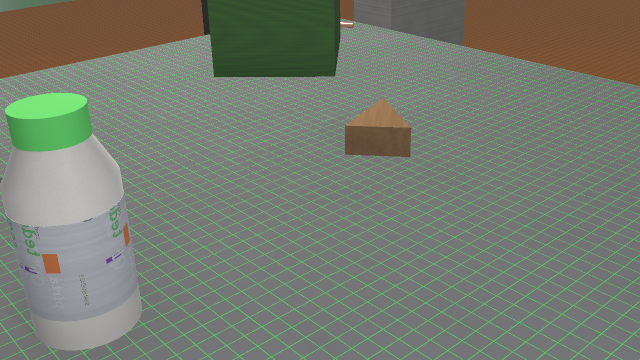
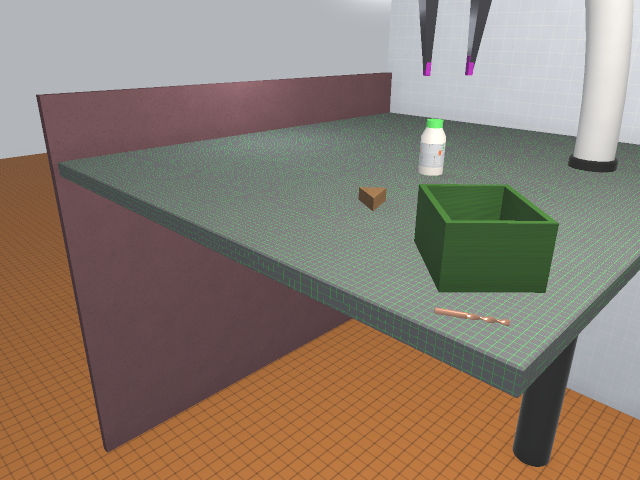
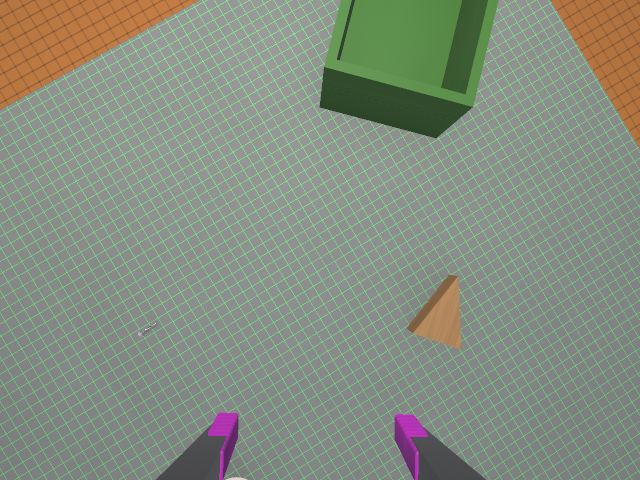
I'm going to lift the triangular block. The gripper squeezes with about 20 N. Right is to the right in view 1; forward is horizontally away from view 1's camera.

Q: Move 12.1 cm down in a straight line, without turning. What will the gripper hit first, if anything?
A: Nothing
